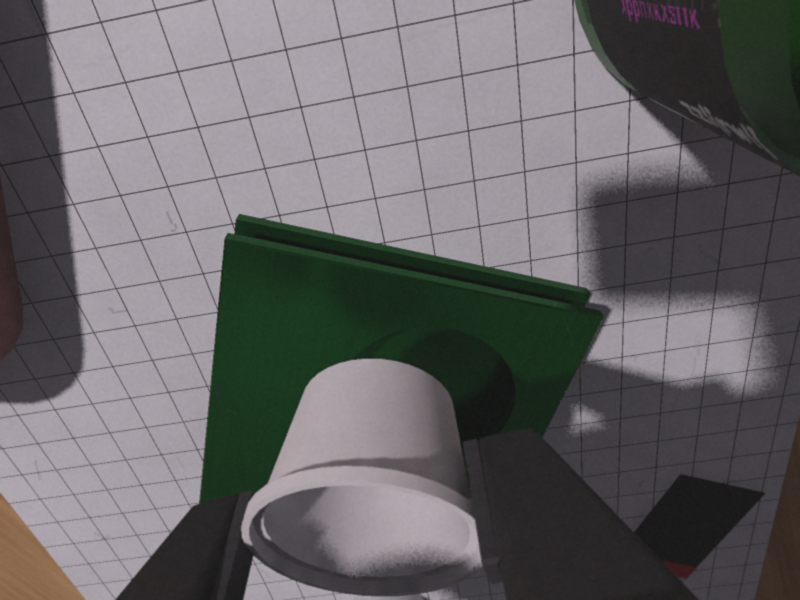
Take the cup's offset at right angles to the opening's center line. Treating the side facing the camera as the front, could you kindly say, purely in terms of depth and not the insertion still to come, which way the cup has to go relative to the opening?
Toward the back

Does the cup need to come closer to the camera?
No.

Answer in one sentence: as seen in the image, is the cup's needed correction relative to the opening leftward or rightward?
Its needed correction is rightward.

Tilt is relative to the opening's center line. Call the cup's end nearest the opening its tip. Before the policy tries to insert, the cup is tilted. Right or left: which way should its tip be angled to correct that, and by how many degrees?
Left, 4 degrees

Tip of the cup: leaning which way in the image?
Right

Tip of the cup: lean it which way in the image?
Left

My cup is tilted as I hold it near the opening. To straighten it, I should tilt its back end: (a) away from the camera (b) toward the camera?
b
